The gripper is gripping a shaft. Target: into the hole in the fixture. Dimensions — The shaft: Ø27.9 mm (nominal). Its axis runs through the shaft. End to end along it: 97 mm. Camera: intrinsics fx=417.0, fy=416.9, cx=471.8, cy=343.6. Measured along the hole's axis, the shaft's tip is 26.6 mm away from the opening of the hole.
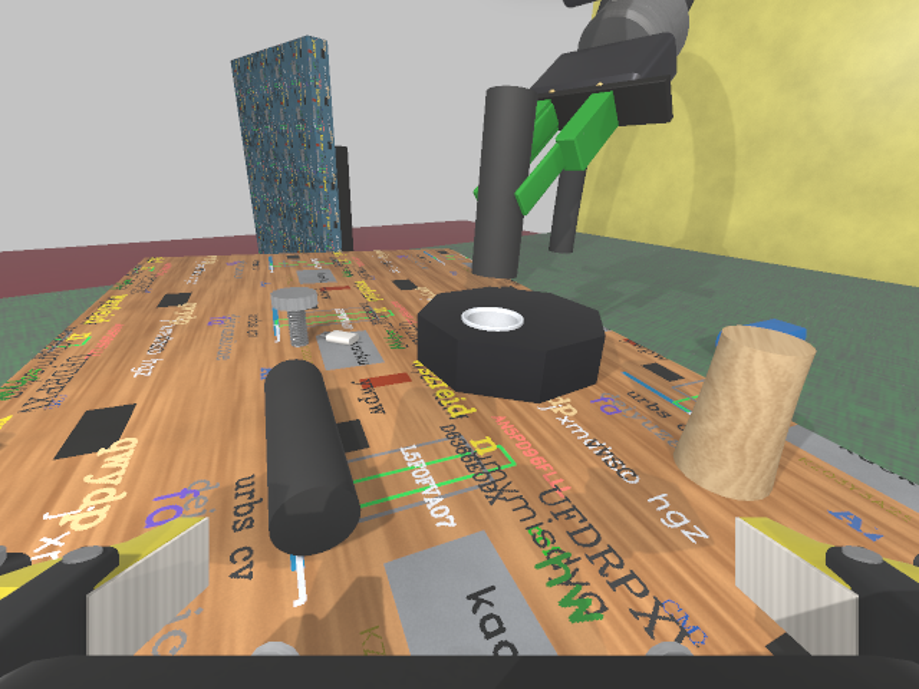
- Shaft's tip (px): [494, 274]
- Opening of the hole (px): [492, 316]
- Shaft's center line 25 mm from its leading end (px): [498, 232]
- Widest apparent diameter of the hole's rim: 51 px
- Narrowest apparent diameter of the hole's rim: 17 px
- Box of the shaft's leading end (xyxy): [471, 270, 516, 278]
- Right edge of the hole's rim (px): [518, 318]
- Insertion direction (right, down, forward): [-0.05, 0.92, 0.39]
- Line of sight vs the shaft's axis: 82 degrees

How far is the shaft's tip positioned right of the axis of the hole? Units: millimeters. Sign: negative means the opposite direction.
-1

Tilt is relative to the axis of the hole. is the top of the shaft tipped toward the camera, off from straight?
no

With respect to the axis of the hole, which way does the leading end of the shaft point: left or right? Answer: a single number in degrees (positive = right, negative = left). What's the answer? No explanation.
-1

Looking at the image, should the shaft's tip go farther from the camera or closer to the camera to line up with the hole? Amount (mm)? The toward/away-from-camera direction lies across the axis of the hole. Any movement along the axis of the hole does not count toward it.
Can't tell exactly from this view: probably between 5 mm closer and 7 mm farther. A closer look or another angle would help.
